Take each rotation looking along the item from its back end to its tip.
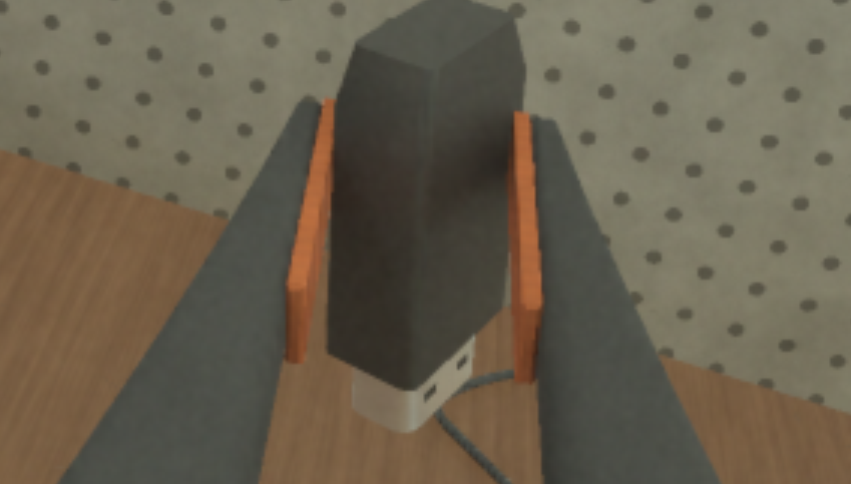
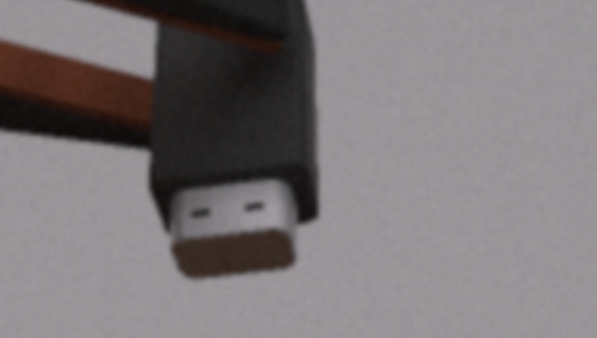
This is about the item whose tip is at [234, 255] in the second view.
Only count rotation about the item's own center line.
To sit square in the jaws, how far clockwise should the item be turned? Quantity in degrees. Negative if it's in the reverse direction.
-30.8
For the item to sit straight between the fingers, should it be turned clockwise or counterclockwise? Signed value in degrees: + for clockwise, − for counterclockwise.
-30.8
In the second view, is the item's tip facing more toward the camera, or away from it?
Toward
